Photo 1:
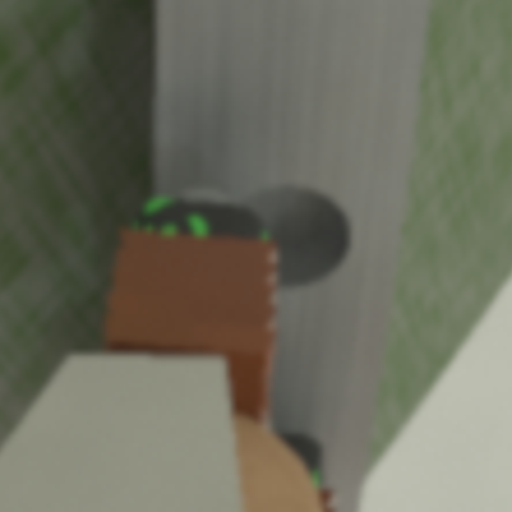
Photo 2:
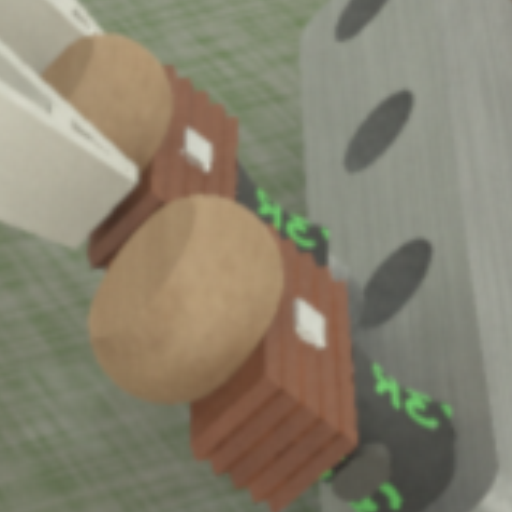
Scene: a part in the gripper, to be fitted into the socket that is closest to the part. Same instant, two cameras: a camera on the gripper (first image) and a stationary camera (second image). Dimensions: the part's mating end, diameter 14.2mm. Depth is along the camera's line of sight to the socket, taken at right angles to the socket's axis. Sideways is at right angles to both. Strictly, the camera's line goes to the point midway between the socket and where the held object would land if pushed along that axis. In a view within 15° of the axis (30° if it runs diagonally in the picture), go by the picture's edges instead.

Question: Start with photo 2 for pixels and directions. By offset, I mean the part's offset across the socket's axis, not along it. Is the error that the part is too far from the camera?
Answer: Yes

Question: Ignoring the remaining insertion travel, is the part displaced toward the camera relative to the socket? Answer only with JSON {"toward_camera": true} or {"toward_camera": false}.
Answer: {"toward_camera": false}

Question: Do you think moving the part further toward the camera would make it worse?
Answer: No

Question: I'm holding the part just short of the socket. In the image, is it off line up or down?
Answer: down

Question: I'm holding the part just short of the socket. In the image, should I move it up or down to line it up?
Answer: up

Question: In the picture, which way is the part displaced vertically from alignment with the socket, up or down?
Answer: Down
